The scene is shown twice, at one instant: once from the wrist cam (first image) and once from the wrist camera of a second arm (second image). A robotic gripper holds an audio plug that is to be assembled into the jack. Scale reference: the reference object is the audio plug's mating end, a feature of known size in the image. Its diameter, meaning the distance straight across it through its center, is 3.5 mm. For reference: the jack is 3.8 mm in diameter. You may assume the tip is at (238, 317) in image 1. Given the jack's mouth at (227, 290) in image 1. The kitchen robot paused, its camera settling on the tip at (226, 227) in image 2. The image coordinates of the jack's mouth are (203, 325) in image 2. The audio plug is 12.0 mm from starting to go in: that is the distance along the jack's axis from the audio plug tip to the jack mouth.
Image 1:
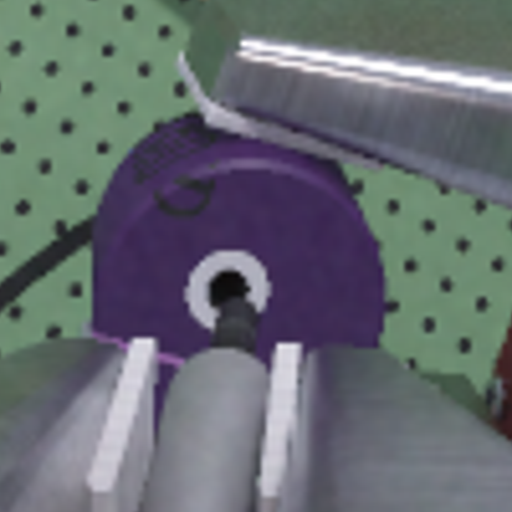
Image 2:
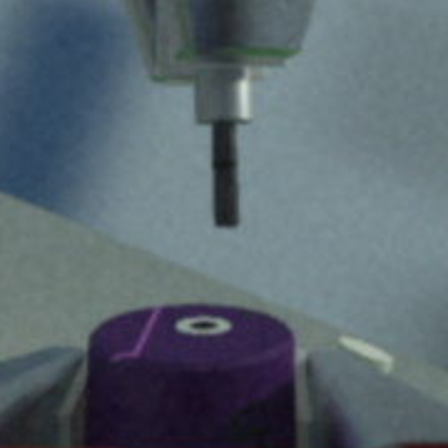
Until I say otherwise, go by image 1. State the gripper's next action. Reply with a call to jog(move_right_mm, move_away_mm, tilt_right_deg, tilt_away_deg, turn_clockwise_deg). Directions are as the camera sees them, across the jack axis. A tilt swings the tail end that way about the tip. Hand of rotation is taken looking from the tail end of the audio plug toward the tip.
jog(-0.4, 3.0, 9, 2, 0)
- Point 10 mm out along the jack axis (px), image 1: (237, 343)
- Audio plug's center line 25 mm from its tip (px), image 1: (207, 490)
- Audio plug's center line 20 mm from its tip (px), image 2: (222, 79)
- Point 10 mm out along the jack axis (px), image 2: (205, 245)
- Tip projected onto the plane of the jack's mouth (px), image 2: (225, 323)
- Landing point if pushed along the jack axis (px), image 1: (226, 256)
